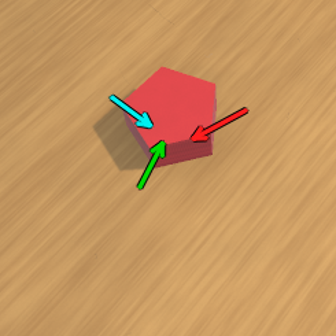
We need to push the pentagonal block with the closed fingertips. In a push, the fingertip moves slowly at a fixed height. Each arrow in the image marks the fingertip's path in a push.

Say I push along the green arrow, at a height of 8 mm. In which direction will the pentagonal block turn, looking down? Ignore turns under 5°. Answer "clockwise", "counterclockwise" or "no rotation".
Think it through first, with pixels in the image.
The push goes from (139, 186) to (162, 143).
In the image, it goes mostly up.
The center of mass is at (173, 117). Projected to the push's height, it's at (174, 121).
The push's line passes through the center of mass.
Pushing up, through the center of mass, slides it with almost no turn.
Answer: no rotation
